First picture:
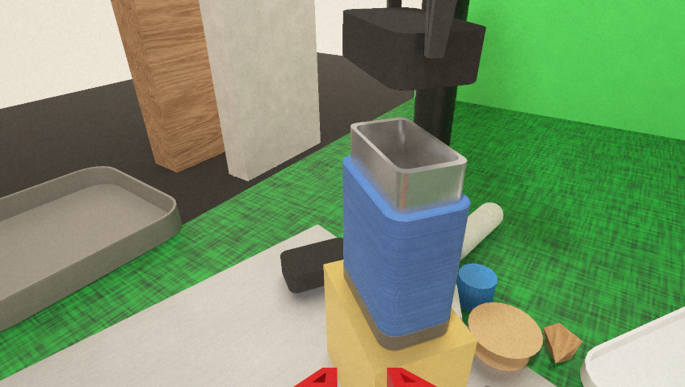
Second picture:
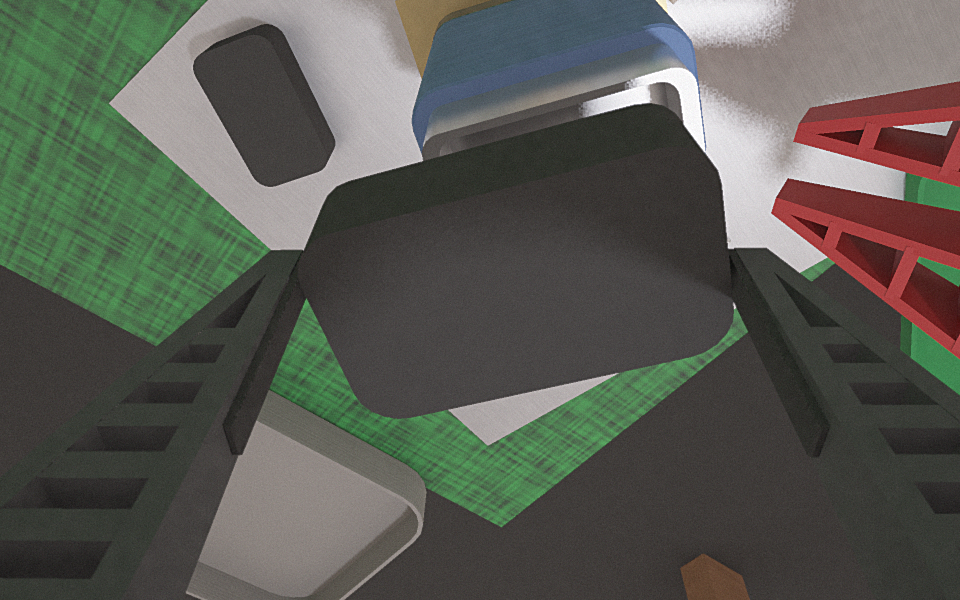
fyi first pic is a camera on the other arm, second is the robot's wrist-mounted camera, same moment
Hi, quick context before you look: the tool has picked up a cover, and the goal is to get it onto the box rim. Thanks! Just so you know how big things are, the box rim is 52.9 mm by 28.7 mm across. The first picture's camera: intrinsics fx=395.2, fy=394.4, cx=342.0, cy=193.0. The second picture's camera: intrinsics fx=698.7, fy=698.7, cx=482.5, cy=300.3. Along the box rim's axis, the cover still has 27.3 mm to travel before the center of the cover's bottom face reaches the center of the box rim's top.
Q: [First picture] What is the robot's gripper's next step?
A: Move the cover 2 mm right and 11 mm towards the camera. Then guide it straight on.
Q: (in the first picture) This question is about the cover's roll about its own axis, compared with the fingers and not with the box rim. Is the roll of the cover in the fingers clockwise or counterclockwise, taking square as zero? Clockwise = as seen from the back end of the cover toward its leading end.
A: Counterclockwise
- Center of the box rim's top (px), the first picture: (403, 141)
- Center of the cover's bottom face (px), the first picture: (402, 66)
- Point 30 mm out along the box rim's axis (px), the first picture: (408, 65)
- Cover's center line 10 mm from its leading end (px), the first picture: (404, 39)
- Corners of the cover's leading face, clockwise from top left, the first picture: (338, 53), (408, 48), (484, 83), (393, 92)
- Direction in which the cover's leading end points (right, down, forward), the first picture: [-0.01, 0.85, 0.53]
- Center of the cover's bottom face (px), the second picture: (514, 240)
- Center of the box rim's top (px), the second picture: (566, 171)
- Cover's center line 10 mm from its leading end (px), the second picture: (517, 271)
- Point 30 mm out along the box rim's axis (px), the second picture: (582, 248)
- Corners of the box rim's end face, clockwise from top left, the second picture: (415, 140), (694, 61), (711, 201), (460, 263)
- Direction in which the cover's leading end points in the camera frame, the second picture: [-0.01, -0.55, 0.84]
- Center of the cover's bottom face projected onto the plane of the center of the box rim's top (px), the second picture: (511, 171)
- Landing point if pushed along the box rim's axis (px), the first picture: (398, 131)
